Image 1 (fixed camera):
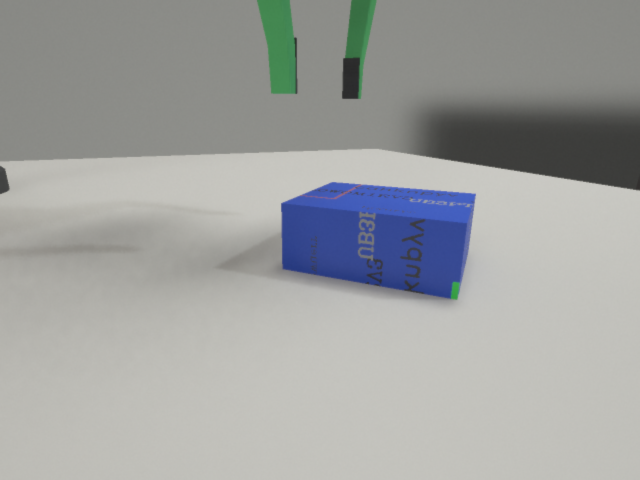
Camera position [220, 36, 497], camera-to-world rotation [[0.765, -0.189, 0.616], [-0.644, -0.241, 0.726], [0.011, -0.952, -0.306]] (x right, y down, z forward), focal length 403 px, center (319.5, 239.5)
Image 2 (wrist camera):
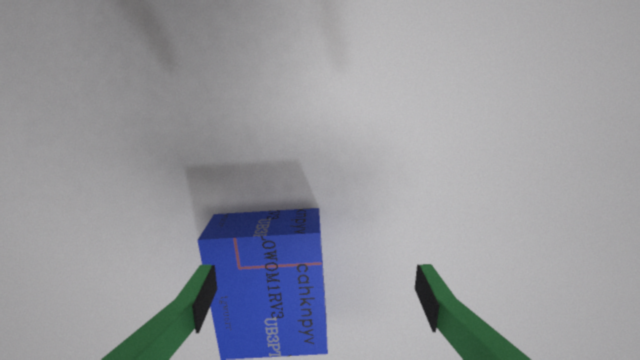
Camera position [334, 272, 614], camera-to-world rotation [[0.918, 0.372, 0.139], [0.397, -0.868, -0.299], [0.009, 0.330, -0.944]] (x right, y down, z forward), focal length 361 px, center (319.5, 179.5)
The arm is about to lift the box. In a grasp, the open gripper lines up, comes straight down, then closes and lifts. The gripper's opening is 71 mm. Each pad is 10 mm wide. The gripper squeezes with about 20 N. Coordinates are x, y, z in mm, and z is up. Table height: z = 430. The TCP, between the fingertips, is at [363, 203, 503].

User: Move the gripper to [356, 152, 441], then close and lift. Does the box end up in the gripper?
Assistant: Yes.

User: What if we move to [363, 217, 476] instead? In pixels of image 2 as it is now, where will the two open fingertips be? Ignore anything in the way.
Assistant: [244, 211] and [414, 211]

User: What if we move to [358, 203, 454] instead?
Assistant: [231, 213] and [378, 213]

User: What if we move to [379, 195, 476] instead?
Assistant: [260, 266] and [421, 266]

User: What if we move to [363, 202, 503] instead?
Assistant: [215, 279] and [414, 278]
